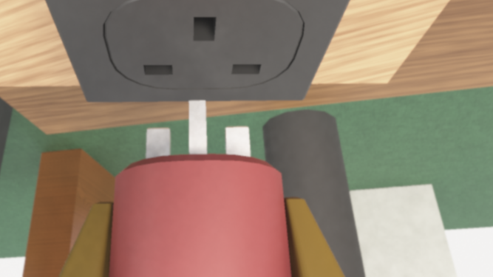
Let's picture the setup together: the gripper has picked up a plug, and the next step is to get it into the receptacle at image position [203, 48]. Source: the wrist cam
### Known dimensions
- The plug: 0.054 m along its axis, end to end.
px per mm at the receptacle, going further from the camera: 2.4
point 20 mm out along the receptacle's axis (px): [206, 127]
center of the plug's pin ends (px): [197, 116]
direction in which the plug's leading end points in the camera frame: [-0.02, -0.89, 0.45]
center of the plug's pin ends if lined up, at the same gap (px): [204, 75]
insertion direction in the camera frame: [-0.02, -0.86, 0.50]
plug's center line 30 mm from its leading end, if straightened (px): [200, 233]

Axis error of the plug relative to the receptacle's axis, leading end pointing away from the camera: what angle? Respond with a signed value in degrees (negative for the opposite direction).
-3.5

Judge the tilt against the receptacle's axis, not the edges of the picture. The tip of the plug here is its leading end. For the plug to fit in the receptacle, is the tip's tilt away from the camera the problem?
No
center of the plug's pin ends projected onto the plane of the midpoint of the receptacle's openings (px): [197, 92]
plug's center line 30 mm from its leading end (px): [199, 234]

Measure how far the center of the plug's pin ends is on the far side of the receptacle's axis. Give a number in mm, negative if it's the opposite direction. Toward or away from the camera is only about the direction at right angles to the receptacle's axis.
21.5

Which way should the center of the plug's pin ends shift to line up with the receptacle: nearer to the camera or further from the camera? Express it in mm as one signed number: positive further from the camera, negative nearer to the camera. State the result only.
-21.5

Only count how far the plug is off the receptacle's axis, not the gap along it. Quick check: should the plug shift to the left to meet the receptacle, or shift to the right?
It should shift to the right.
